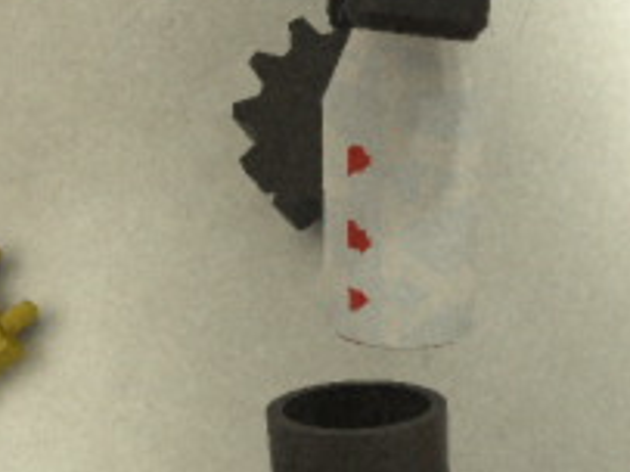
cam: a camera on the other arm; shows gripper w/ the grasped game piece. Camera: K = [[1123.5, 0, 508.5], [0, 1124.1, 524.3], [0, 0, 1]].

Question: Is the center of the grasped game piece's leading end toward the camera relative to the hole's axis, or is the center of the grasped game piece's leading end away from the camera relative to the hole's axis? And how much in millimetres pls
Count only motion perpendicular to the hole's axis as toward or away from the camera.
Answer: away, 1.1 mm
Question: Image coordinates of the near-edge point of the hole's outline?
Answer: [357, 429]
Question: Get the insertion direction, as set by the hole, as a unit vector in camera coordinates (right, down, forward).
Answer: [0.00, 0.92, 0.40]
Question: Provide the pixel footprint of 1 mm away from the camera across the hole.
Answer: 2.5
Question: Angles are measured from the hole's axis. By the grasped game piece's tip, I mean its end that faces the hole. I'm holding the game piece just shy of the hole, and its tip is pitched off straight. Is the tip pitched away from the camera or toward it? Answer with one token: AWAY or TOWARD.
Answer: AWAY
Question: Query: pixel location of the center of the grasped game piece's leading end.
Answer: [399, 324]
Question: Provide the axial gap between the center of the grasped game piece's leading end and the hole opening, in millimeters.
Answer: 9.7 mm
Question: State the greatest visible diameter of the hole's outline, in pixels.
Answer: 149 px
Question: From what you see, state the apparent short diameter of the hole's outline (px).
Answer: 45 px
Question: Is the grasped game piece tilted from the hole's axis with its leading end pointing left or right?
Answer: left
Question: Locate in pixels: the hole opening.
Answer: [357, 405]
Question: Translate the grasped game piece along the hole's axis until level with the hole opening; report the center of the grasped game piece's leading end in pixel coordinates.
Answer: [403, 401]
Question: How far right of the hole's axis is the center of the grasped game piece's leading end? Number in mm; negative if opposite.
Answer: 5.7
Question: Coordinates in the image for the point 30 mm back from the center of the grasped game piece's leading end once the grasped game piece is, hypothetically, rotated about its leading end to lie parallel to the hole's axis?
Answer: [388, 54]
